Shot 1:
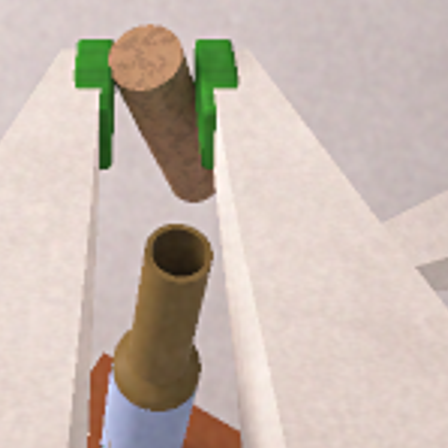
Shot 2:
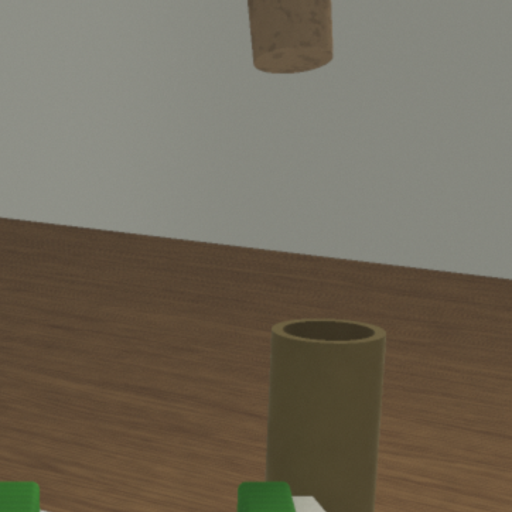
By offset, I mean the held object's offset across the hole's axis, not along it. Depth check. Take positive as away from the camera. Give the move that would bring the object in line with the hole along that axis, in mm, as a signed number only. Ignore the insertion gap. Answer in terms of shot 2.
-2.6

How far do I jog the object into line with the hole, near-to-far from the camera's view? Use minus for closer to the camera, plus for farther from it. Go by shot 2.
-2.6 mm

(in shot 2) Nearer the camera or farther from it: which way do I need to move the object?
Nearer the camera.

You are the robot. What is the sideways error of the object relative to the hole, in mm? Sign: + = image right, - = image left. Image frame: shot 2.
-6.6 mm

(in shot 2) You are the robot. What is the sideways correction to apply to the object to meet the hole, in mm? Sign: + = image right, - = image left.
+6.6 mm

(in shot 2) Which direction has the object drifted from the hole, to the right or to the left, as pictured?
It has drifted to the left.

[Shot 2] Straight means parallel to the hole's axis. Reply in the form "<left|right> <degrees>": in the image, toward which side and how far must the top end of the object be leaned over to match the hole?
right 7

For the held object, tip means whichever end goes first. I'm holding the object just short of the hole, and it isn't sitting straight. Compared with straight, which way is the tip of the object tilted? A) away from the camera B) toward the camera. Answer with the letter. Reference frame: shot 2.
B

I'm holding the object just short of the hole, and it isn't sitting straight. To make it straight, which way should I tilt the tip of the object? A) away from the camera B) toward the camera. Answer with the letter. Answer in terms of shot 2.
A

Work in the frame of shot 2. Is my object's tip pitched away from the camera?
No.
